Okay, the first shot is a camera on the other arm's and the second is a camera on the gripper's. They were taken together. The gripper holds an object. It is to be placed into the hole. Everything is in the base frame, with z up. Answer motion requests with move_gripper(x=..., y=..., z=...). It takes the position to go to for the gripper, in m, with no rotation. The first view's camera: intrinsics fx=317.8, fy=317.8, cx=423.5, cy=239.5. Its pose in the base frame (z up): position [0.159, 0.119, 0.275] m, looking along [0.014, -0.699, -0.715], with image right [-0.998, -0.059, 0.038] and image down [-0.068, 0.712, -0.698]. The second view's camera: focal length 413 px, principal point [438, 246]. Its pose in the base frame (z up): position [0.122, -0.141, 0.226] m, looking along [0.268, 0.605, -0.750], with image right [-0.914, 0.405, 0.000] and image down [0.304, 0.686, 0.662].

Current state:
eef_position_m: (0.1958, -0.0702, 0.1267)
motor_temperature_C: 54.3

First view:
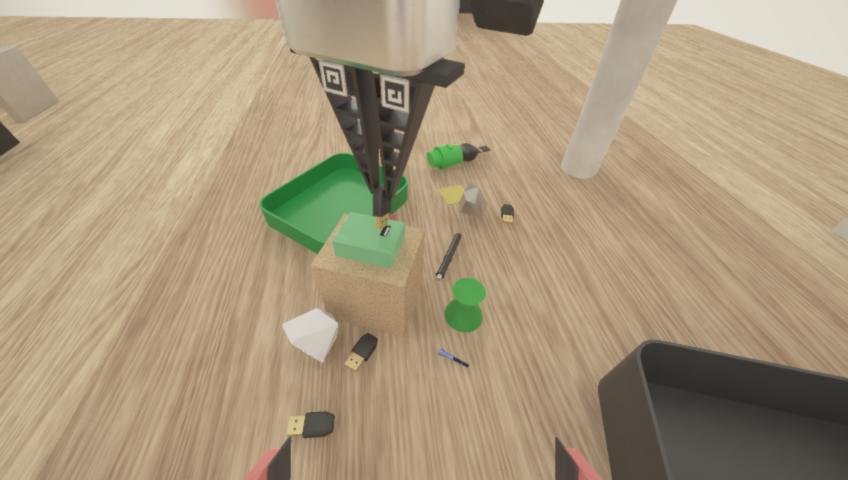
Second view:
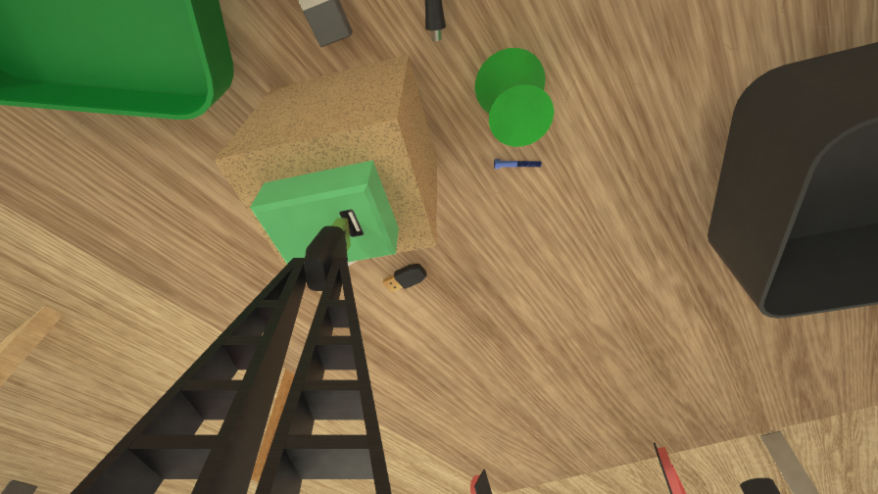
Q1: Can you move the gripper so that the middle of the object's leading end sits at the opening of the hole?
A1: move_gripper(x=0.1931, y=-0.0700, z=0.1225)

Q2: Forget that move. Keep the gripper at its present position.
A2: move_gripper(x=0.1958, y=-0.0702, z=0.1267)
